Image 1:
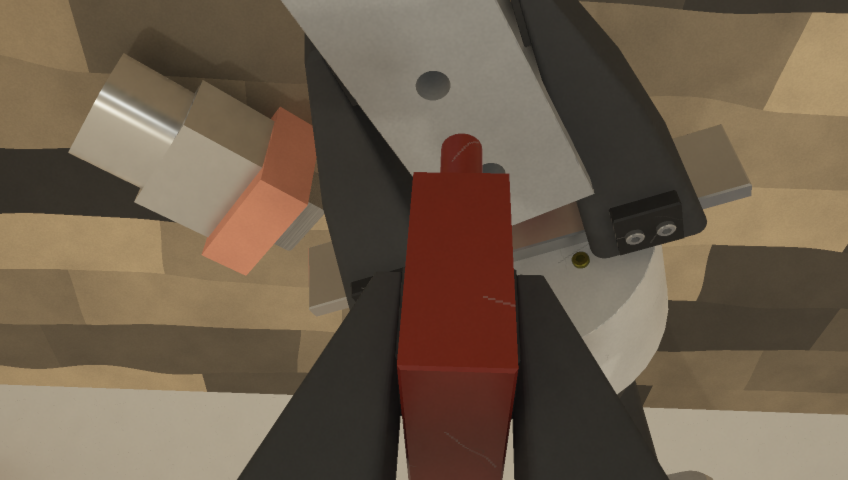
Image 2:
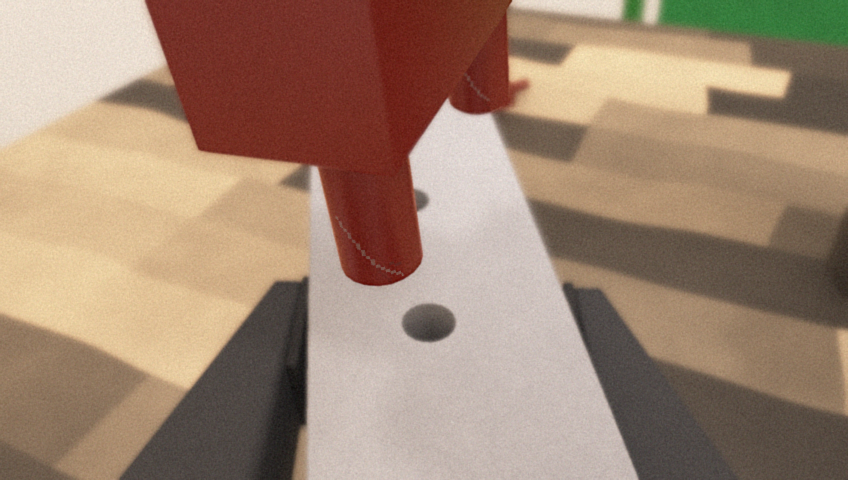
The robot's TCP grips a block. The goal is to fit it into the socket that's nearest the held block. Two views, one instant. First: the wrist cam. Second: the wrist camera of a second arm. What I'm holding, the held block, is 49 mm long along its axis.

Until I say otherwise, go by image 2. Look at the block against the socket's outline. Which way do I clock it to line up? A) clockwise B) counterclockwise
B
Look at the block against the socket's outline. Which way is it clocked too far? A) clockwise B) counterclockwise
A
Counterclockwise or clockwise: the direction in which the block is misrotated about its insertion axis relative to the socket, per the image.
clockwise
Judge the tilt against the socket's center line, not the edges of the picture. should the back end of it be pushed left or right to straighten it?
right
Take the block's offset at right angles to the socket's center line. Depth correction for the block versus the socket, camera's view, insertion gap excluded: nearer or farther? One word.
nearer
